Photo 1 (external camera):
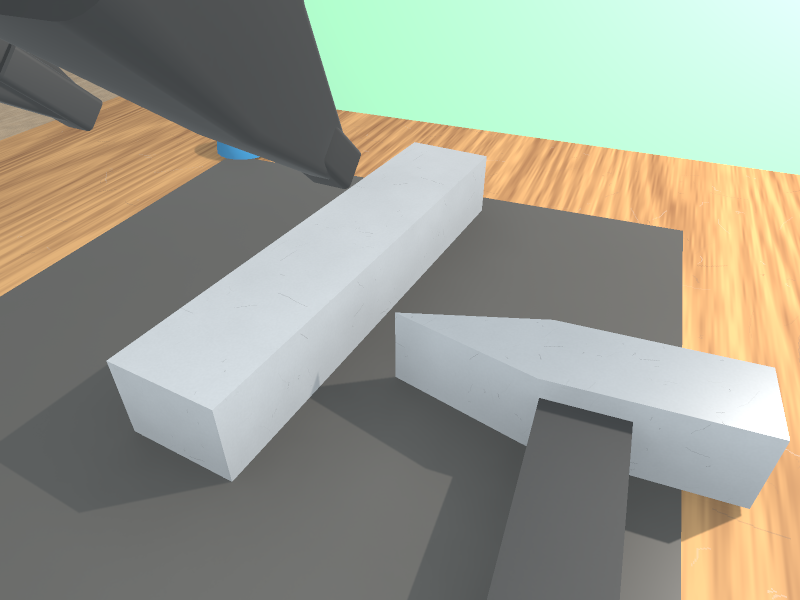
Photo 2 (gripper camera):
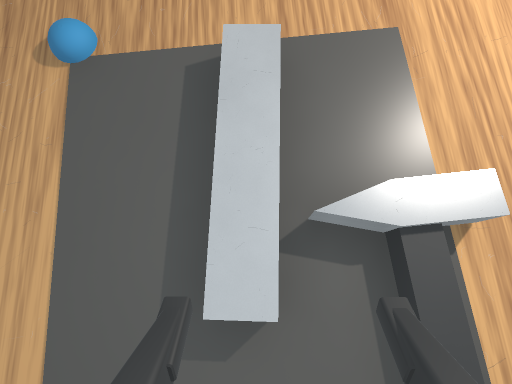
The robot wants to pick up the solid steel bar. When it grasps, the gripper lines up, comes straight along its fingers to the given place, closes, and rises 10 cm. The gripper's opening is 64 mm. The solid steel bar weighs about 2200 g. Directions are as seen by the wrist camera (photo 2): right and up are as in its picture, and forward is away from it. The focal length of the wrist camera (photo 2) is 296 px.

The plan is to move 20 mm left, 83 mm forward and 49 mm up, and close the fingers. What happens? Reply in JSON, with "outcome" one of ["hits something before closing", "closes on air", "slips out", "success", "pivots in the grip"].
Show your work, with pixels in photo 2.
Open fingertips: (189, 176) and (291, 175)
Their height above the table: 36 mm
Way in: clear.
Between the pads: nothing. They close 4 mm short of it.
Answer: {"outcome": "closes on air"}
